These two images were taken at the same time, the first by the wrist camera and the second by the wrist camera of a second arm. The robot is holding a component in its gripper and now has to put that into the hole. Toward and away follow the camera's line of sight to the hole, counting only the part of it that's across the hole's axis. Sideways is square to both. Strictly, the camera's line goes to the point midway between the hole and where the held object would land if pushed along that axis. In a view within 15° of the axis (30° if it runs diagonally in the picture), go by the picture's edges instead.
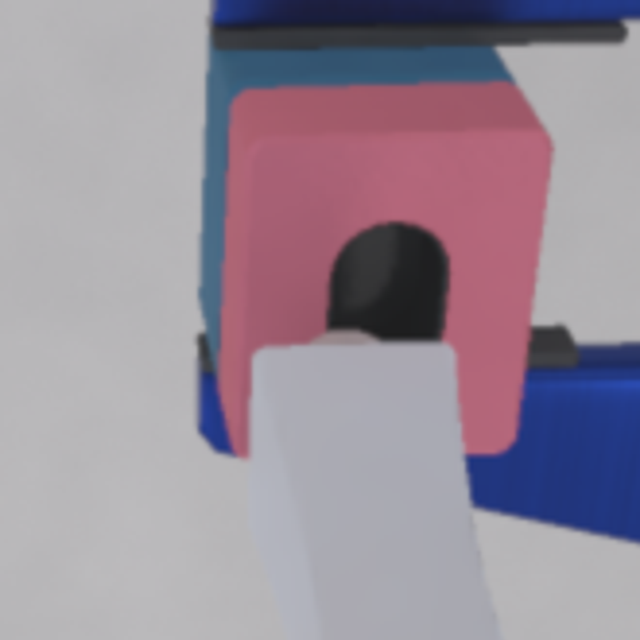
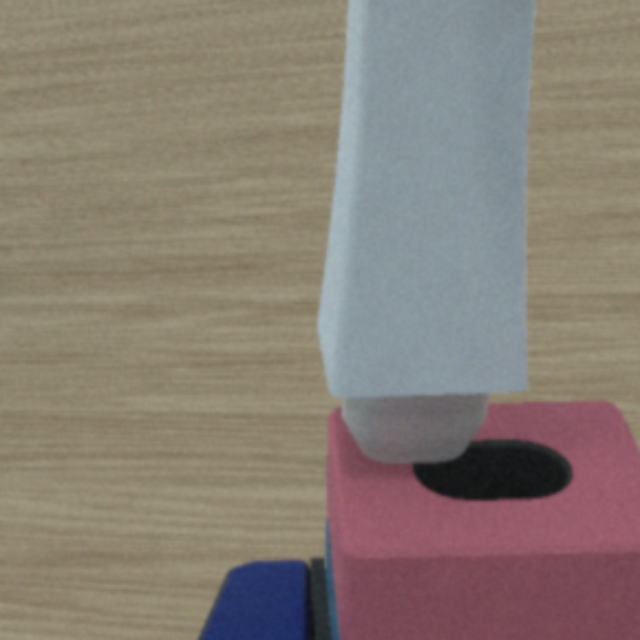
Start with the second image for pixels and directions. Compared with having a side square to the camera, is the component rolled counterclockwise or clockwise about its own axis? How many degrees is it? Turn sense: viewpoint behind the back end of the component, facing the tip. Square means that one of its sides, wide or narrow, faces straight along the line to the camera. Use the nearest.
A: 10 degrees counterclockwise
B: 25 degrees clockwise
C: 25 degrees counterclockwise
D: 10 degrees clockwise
A
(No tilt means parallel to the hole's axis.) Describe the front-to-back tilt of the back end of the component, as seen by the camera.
Leaning away from the camera
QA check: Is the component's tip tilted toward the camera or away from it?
The tip is tilted 3° toward the camera.
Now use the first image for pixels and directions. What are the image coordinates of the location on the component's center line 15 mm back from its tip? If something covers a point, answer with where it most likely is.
(362, 506)
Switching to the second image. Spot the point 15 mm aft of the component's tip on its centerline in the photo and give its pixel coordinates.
(423, 247)
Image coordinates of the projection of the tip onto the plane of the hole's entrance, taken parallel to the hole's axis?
(412, 448)
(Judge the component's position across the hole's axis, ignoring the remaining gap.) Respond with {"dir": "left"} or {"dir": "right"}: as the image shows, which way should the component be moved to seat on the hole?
{"dir": "right"}
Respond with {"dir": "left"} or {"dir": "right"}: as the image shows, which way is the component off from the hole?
{"dir": "left"}
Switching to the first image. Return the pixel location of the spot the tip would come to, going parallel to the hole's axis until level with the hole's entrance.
(336, 382)
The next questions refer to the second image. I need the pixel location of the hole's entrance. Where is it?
(492, 468)
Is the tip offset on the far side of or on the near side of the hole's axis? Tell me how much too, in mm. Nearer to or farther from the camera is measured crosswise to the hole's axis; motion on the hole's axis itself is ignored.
1.8 mm to the far side
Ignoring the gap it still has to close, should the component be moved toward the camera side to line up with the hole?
Yes
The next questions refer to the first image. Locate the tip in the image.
(336, 384)
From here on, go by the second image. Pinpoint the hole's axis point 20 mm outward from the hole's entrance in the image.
(523, 198)
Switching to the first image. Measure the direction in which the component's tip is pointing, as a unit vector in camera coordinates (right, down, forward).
[0.03, -0.57, 0.82]
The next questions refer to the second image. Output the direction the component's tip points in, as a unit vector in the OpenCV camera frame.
[0.02, 0.83, 0.56]
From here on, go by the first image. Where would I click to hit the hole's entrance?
(387, 305)
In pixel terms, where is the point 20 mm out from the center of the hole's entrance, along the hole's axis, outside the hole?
(449, 465)
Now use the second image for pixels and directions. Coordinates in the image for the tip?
(412, 445)
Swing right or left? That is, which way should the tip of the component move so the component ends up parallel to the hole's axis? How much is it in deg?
1 degree left
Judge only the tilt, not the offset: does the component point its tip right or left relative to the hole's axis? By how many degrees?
1 degree right
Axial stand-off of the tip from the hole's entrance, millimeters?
0.3 mm
